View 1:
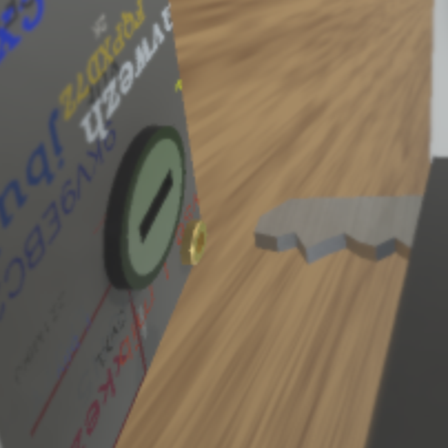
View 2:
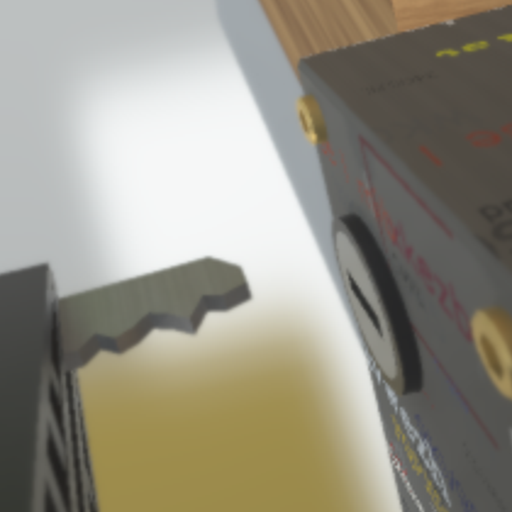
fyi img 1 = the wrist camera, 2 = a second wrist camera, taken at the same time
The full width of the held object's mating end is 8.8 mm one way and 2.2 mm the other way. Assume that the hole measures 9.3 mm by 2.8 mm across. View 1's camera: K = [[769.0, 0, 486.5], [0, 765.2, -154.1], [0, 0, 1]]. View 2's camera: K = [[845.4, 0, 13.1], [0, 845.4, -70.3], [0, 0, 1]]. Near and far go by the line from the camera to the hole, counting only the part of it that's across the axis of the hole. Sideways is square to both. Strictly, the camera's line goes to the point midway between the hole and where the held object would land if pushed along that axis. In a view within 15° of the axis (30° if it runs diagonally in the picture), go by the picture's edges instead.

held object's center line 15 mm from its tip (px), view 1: (379, 228)
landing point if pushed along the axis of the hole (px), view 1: (164, 230)
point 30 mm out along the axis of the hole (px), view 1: (407, 208)

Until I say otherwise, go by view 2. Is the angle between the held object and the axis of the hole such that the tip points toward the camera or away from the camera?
toward
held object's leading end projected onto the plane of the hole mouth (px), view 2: (352, 257)
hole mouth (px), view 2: (364, 302)
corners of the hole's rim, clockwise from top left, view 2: (346, 267), (379, 317), (384, 341), (351, 289)
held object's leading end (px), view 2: (247, 281)
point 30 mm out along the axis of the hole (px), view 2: (93, 364)
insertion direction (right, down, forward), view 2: [0.96, -0.26, -0.07]
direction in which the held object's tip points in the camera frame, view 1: [-1.00, 0.03, 0.02]
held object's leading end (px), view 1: (258, 231)
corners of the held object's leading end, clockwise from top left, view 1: (260, 216), (262, 231), (255, 247), (253, 231)
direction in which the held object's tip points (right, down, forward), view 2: [0.95, -0.31, -0.08]

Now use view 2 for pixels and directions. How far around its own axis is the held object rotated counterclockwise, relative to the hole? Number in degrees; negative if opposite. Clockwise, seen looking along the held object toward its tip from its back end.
-6

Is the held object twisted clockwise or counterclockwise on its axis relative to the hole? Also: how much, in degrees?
clockwise, 6°

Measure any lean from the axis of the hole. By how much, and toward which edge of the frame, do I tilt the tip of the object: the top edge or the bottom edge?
2° toward the bottom edge

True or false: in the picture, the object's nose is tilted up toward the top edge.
True
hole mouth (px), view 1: (156, 204)
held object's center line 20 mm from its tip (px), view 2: (71, 331)

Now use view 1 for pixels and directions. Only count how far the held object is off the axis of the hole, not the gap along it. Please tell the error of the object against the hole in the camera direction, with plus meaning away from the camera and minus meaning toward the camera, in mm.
+4 mm

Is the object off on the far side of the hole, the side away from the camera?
Yes
